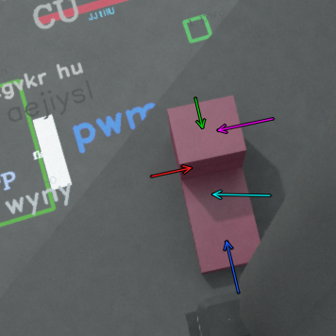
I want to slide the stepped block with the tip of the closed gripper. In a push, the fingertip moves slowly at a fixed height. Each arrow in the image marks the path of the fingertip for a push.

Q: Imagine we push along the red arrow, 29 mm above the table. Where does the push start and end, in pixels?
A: From (151, 176) to (190, 168)

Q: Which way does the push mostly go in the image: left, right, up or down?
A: right

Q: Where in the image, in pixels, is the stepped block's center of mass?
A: (210, 165)

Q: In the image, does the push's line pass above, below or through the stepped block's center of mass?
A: Through it

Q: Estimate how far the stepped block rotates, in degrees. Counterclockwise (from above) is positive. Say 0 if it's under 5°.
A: 0
